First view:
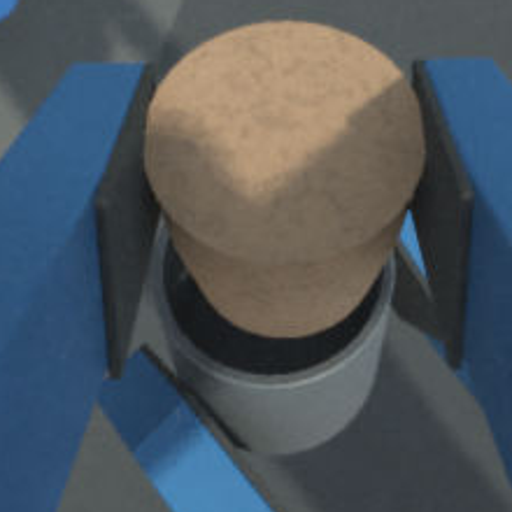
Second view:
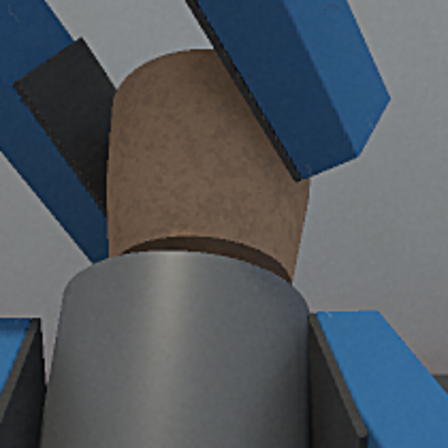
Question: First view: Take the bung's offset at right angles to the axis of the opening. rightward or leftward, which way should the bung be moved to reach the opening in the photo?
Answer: leftward

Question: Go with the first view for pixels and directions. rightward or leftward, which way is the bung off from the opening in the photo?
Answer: rightward
